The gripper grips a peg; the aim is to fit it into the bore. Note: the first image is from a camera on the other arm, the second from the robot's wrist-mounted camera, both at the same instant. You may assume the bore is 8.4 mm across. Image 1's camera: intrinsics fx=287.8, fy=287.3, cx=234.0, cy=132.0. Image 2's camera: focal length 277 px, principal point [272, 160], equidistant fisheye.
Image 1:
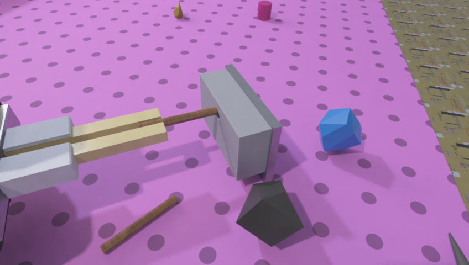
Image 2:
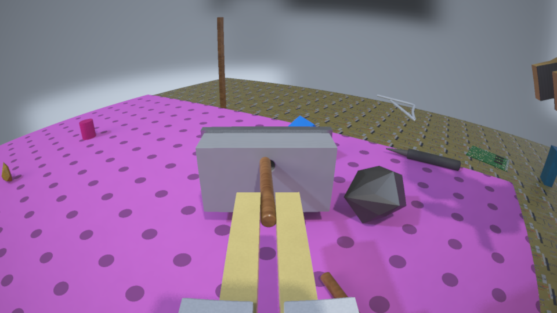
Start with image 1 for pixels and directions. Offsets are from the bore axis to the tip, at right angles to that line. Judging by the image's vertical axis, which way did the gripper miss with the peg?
Up
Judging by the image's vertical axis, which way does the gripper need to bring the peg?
Down
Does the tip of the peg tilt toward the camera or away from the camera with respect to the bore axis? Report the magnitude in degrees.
3 degrees away
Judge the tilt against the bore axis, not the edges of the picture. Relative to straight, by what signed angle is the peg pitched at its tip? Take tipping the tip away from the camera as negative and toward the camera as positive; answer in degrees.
-3°
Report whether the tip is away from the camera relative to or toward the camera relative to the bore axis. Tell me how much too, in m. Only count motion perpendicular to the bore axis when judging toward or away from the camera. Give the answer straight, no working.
0.0003 m toward
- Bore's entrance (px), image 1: [217, 115]
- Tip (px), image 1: [216, 110]
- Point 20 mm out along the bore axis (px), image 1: [195, 120]
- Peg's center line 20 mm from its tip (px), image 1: [193, 115]
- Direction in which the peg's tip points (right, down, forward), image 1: [0.90, -0.24, 0.36]
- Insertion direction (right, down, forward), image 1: [0.92, -0.25, 0.30]
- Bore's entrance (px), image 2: [269, 165]
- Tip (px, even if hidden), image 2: [265, 161]
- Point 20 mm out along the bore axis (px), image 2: [269, 181]
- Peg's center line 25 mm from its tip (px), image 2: [266, 179]
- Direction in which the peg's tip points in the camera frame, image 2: [-0.05, -0.40, 0.91]
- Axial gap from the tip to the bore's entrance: 0.0003 m
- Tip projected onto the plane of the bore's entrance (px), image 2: [265, 161]
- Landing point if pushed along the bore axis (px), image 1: [216, 110]
